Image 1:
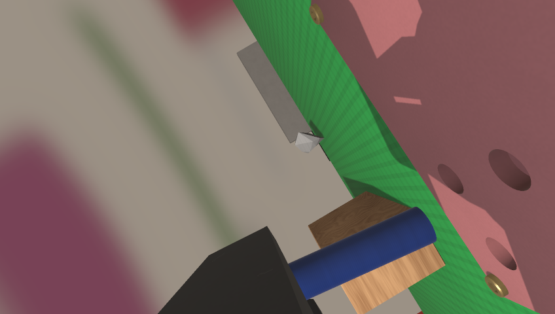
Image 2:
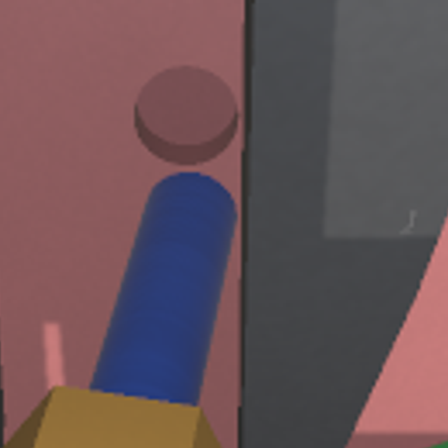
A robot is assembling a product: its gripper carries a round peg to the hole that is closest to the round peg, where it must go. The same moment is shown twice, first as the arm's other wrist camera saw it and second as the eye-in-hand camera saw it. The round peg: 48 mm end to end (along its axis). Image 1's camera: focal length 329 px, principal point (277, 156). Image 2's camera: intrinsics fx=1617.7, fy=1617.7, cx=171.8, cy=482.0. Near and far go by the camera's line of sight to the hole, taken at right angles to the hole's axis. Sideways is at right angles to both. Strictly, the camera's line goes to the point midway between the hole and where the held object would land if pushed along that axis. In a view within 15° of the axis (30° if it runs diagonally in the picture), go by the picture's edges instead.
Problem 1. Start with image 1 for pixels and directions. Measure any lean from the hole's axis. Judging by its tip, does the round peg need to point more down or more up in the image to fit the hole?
up
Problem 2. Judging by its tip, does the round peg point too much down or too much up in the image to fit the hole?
down
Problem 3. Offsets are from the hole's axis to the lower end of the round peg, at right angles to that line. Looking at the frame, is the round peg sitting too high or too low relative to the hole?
Too low
